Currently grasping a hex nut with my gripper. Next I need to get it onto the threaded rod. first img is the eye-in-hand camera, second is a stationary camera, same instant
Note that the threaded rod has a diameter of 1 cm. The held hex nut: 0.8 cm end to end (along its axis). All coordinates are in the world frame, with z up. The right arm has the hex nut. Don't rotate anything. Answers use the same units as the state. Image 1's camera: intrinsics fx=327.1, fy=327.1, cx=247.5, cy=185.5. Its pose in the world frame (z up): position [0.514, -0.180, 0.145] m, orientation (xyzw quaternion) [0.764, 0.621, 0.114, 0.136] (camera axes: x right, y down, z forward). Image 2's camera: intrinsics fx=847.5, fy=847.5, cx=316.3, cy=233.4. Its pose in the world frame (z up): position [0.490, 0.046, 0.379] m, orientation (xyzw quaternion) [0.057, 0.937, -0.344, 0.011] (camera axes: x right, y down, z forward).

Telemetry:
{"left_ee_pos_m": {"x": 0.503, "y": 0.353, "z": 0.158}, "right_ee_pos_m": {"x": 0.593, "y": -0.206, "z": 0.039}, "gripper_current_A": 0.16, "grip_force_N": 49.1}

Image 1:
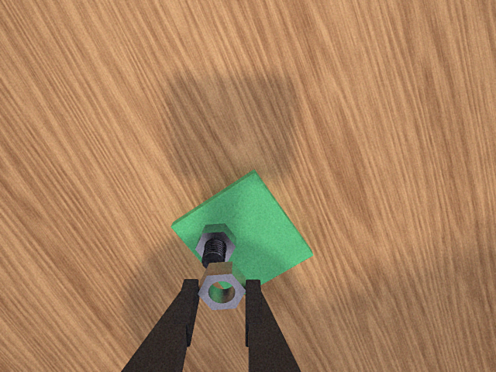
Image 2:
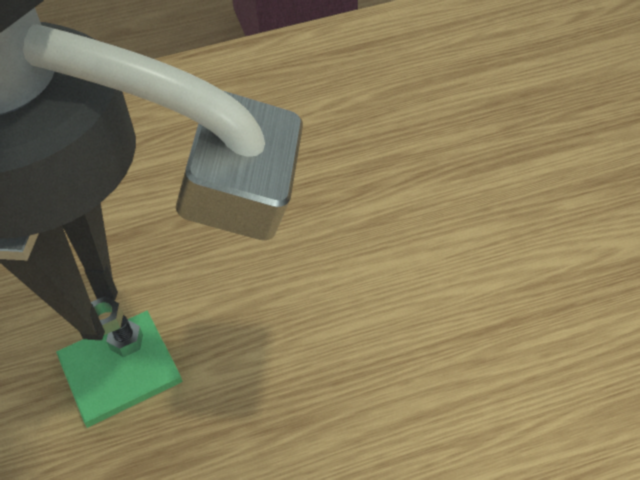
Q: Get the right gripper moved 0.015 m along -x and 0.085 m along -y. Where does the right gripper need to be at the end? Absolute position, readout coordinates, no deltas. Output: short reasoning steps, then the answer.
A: Now at {"x": 0.593, "y": -0.206, "z": 0.039}
Move by {"x": -0.015, "y": -0.085, "z": 0.000}
x: 0.593 - 0.015 = 0.578
y: -0.206 - 0.085 = -0.291
z: 0.039 + 0.000 = 0.039
So: {"x": 0.578, "y": -0.291, "z": 0.039}
